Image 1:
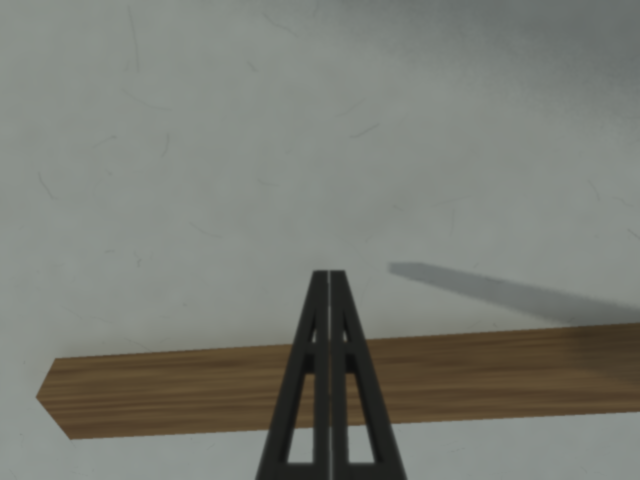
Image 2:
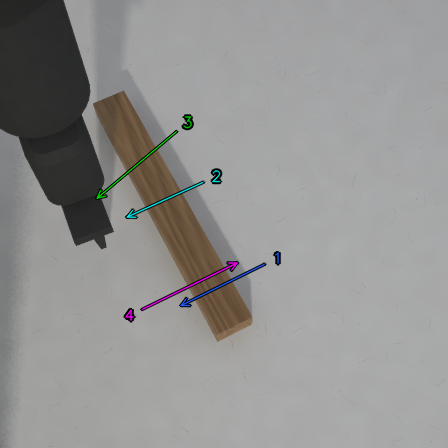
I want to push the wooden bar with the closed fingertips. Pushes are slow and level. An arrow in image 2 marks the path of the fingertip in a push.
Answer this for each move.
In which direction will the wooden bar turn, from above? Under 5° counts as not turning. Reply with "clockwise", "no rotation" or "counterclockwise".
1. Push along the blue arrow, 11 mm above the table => clockwise
